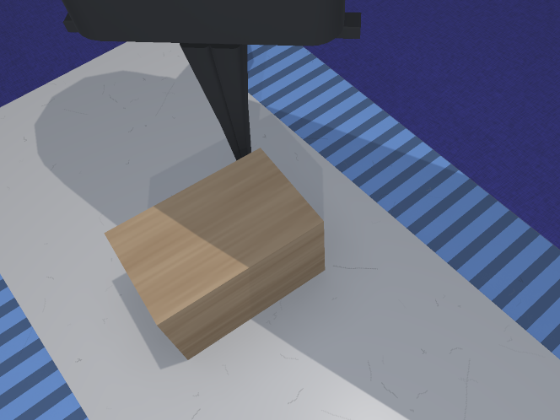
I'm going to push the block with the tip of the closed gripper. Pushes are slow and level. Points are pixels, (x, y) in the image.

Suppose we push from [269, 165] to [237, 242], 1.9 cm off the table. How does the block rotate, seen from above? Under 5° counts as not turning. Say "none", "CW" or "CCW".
CW
